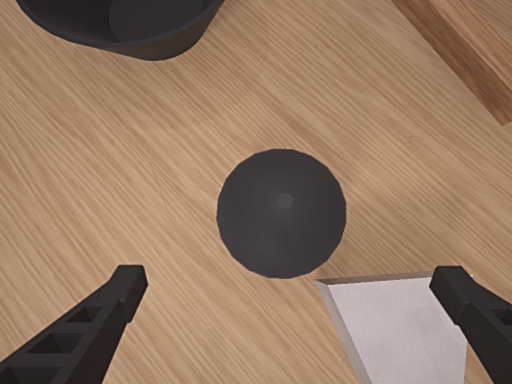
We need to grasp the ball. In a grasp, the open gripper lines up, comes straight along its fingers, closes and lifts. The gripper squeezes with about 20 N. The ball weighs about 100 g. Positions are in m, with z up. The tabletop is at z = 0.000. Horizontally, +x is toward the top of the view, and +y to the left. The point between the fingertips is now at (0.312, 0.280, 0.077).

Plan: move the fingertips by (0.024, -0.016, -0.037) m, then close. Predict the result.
It's held firmly, and lifts cleanly.
